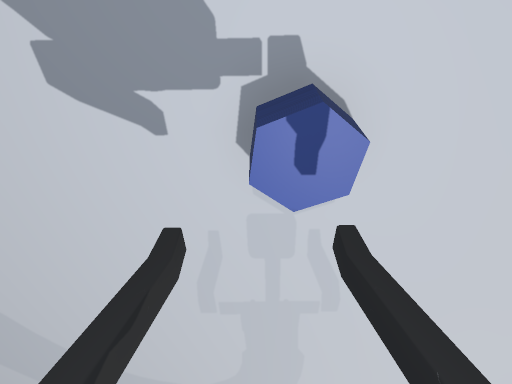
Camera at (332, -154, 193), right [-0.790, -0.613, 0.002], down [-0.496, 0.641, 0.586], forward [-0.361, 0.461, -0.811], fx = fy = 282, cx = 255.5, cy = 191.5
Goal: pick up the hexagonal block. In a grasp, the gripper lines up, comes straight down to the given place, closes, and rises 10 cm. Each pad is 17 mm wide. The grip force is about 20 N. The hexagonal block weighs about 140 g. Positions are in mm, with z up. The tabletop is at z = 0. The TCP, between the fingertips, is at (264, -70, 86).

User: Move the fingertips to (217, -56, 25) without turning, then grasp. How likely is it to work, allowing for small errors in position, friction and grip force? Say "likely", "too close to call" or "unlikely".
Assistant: unlikely

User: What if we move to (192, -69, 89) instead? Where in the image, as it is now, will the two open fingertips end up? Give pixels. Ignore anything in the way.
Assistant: (285, 294) and (414, 292)

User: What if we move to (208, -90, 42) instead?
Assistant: (281, 212) and (396, 210)
